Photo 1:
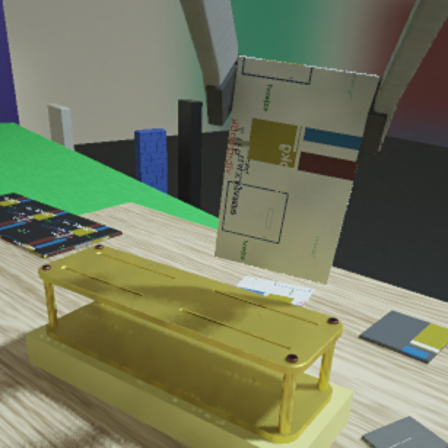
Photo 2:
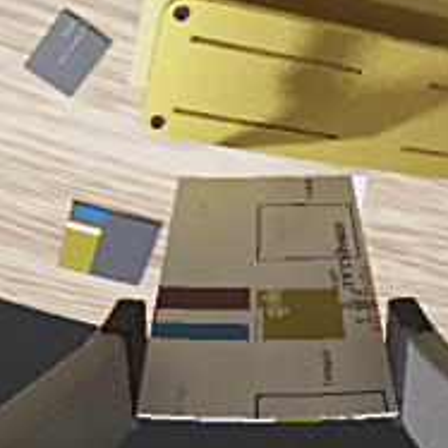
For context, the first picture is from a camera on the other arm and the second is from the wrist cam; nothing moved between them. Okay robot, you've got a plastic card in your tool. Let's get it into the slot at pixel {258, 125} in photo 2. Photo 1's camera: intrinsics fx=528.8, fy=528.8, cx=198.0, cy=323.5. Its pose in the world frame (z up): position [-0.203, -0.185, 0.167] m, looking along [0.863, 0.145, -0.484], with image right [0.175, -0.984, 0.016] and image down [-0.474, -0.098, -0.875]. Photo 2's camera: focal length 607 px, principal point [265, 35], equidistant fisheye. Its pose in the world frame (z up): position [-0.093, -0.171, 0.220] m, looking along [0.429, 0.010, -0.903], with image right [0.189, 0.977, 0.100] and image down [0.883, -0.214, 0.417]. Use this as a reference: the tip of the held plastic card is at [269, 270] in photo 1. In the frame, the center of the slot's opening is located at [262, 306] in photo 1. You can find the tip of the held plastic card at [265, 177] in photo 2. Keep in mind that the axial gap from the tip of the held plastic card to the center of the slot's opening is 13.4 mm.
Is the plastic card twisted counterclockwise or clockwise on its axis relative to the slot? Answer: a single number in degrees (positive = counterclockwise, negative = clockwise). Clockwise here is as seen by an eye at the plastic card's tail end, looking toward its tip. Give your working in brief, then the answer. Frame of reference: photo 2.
Across its tip, its midline runs from [183, 177] to [347, 176]
Matched to the slot, that would run from [184, 159] to [343, 193]
So it's rolled about 15° counterclockwise
Final answer: 15
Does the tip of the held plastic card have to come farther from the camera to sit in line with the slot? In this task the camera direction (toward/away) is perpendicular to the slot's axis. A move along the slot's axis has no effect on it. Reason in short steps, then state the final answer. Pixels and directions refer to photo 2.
Photo 2: tip at [265, 177], slot at [258, 125]
Photo 1: tip at [269, 270], slot at [262, 306]
Let g be the gap along the axis, d the offset away from photo 2's camera, and s the offset to the right in photo 2
s ≈ -0.5 mm
In photo 2 it looks 16.4 mm out along the axis: 0.55 g + 0.83 d = 16.4
In photo 1 it looks 16.8 mm out along the axis: 0.89 g + 0.45 d + 0.04 s = 16.8
Solving: g = 13.4 mm, d = 10.9 mm
Final answer: No
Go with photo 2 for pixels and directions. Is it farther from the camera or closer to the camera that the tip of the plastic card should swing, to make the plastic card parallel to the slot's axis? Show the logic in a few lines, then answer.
If it were straight, the plastic card would be seen about 39° from end-on
It's seen about 37° from end-on
Its tail end leans 39 - 37 = 2° closer to the camera, so its tip points farther from the camera
Final answer: Closer
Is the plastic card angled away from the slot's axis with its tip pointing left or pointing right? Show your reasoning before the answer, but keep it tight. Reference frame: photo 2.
Tip at [265, 177]
50 mm back along its center line: [266, 296]
If it were straight, that would be at [285, 299]
The difference has a component of 18.6 px left
At about 4.07 px/mm, that's 18.6 / 4.07 = 4.6 mm
Its tail end leans asin(4.6 / 50) = 5° that way, so its tip points right
Final answer: Right
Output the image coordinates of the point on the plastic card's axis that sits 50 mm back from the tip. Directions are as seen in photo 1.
[289, 161]
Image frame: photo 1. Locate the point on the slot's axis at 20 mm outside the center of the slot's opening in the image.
[266, 265]
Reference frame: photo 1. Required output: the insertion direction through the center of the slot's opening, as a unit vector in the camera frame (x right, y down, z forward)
[-0.02, 0.88, 0.48]
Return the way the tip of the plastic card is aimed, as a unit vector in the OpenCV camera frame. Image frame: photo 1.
[-0.10, 0.84, 0.53]
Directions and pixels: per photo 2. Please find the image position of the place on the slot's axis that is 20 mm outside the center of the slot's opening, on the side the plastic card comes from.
[264, 162]
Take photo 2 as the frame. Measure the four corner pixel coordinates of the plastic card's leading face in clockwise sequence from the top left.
[183, 176], [347, 175], [347, 177], [183, 178]
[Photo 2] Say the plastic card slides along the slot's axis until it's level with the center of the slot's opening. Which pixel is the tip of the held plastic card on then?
[261, 152]
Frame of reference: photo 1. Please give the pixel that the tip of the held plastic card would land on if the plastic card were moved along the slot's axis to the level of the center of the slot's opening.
[266, 296]
